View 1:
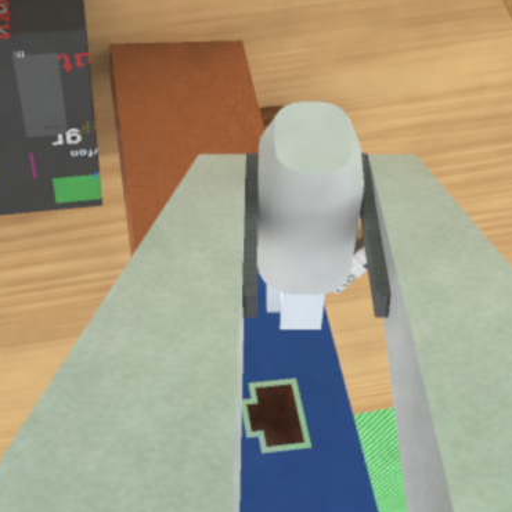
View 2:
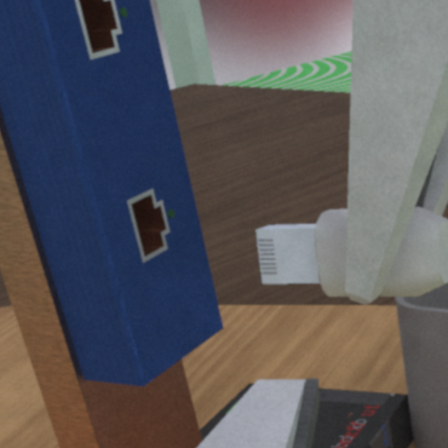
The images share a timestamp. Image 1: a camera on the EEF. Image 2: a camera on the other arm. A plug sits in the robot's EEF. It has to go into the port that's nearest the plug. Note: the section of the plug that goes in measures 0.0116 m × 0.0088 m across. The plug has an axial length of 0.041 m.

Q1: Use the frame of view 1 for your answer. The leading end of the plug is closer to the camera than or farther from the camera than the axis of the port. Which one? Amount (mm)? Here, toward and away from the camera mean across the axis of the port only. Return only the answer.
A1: 5.1 mm farther

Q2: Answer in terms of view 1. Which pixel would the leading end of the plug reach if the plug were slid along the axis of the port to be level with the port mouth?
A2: (275, 388)

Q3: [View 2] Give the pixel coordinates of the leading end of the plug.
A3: (265, 254)

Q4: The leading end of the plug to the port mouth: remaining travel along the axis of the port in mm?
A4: 30.2 mm

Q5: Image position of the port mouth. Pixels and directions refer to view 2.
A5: (147, 225)

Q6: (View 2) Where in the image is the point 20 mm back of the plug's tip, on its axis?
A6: (350, 252)

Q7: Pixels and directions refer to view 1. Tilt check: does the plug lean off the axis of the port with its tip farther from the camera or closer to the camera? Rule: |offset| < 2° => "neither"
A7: farther

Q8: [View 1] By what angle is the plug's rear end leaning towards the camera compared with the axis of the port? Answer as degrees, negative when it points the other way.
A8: +3.5

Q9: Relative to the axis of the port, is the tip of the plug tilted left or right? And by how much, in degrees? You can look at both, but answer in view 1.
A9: 5.7° right

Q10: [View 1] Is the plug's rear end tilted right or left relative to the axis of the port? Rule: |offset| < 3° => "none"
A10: left

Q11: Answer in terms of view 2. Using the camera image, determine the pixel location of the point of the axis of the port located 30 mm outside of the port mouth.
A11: (260, 229)

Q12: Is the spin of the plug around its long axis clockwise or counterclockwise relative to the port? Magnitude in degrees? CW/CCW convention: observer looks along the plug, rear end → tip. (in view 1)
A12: 10.1° clockwise

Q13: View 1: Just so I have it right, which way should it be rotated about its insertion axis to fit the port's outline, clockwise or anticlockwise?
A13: Anticlockwise

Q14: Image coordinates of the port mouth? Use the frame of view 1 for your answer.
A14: (279, 414)

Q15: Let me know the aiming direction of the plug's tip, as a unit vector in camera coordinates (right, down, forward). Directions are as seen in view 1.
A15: [-0.02, 0.62, 0.78]

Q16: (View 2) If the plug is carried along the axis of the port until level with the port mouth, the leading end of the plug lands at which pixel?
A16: (153, 249)

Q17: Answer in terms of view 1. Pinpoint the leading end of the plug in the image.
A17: (299, 299)

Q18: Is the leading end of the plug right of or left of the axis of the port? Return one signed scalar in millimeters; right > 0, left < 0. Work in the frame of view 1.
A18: -2.2

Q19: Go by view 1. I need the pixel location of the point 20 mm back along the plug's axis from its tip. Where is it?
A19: (305, 229)

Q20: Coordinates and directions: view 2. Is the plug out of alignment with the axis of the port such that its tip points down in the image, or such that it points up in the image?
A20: down

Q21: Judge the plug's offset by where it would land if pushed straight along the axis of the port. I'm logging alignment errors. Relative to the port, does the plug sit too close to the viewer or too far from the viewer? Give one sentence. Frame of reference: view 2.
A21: It sits too far from the viewer.

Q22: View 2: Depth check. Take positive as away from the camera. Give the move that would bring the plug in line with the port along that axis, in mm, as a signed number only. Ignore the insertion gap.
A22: -1.7
